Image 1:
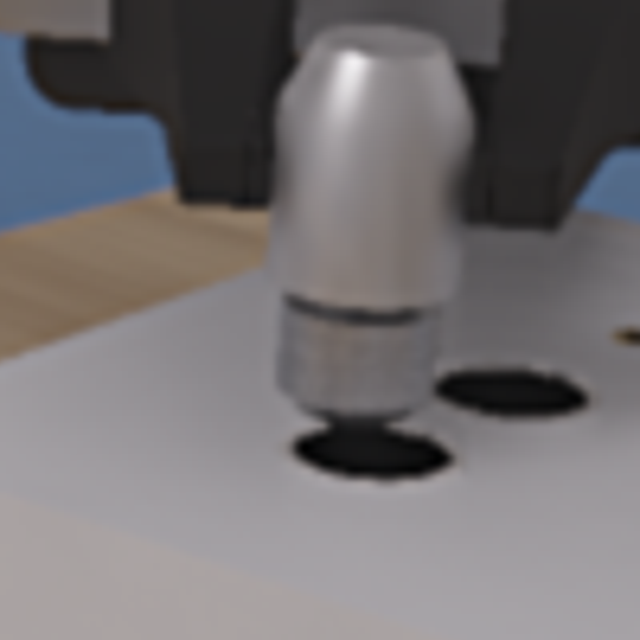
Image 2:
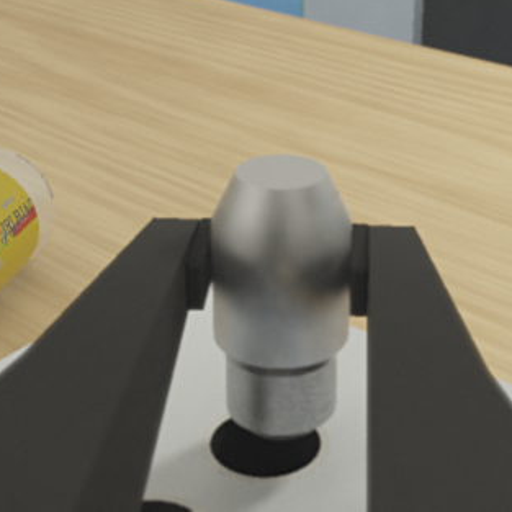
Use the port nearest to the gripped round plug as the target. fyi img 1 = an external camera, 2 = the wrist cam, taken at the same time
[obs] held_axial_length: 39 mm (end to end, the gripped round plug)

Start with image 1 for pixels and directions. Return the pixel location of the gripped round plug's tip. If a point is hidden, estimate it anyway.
(352, 408)

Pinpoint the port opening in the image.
(372, 453)

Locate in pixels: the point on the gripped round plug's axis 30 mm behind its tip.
(374, 125)

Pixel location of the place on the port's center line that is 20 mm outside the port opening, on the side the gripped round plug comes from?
(384, 266)

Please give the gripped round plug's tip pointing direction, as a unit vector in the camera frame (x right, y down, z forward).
[-0.03, 0.95, 0.31]

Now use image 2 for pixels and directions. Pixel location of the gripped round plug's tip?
(281, 416)

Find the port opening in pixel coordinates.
(265, 442)

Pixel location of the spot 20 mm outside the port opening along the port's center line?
(266, 321)

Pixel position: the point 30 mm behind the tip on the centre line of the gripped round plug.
(281, 228)

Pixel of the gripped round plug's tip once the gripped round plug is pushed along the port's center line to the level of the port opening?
(281, 443)

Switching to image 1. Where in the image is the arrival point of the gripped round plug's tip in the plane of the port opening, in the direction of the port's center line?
(349, 451)

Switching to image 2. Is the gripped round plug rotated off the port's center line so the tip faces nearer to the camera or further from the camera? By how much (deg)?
0°

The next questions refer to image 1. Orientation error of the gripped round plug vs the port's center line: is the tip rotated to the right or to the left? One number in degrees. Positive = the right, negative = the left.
-1
